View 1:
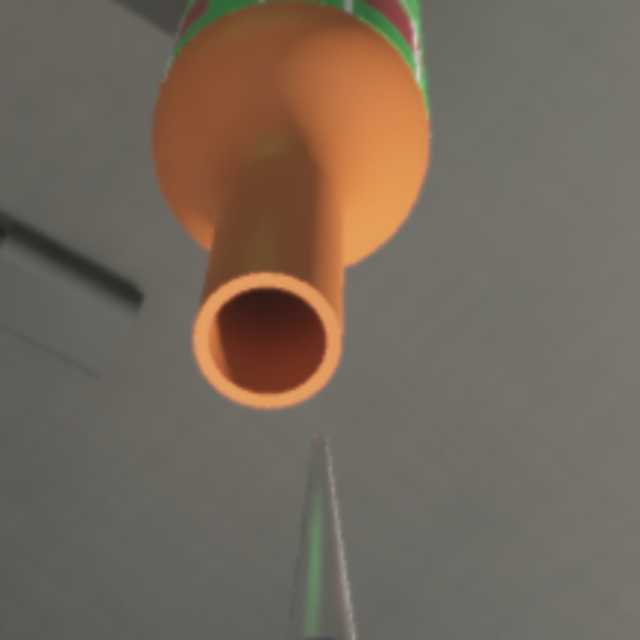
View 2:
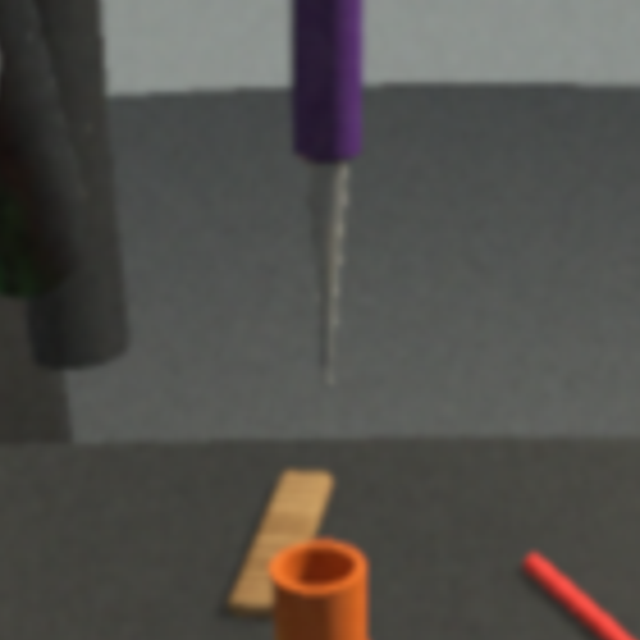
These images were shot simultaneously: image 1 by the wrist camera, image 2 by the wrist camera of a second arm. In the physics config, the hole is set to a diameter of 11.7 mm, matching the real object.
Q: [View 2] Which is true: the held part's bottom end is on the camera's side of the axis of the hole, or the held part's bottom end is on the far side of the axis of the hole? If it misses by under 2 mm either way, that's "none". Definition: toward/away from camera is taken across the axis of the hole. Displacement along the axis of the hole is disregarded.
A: Far side

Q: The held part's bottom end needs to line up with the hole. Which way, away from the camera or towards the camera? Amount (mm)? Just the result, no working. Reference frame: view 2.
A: 6.2 mm towards
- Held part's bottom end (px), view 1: (320, 439)
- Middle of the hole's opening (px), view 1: (267, 341)
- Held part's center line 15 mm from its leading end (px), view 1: (320, 535)
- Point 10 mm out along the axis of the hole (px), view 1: (262, 386)
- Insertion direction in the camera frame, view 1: [0.01, -0.35, 0.94]
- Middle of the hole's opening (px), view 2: (317, 566)
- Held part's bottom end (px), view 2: (326, 384)
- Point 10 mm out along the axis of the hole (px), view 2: (315, 508)
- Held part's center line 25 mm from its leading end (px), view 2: (326, 220)
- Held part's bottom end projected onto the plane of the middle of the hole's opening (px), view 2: (332, 544)
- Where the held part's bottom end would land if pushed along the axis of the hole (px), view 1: (326, 310)

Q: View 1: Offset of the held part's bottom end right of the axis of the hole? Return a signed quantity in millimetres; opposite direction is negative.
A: 5.5
